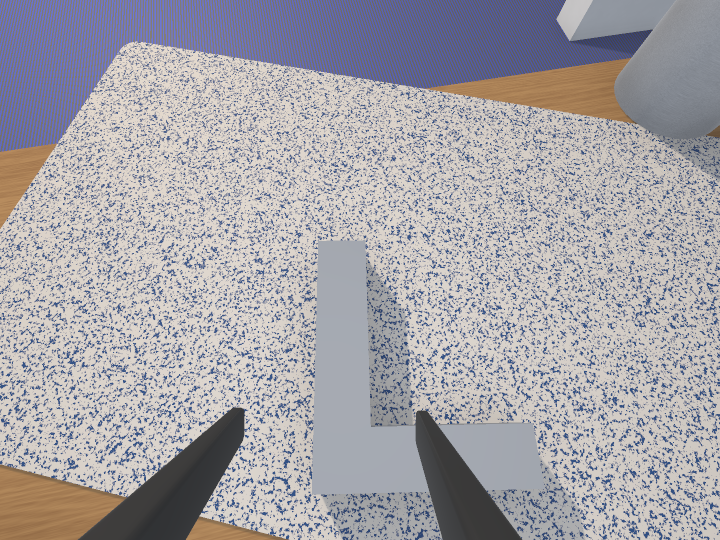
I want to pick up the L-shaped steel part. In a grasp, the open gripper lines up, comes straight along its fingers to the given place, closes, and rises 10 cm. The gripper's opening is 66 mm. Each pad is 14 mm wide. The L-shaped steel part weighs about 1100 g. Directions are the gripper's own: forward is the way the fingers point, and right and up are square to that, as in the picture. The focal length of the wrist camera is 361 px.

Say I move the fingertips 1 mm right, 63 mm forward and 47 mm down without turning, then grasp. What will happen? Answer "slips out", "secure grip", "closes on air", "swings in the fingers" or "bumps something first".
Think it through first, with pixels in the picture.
Open fingertips: [281, 450] and [397, 452]
Their height above the table: -10 mm
Way in: a finger hits the L-shaped steel part at [405, 491].
Answer: bumps something first

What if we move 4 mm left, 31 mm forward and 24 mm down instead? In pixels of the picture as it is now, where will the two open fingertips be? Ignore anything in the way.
[257, 441] and [396, 443]

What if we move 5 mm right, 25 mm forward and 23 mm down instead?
[272, 447] and [417, 449]
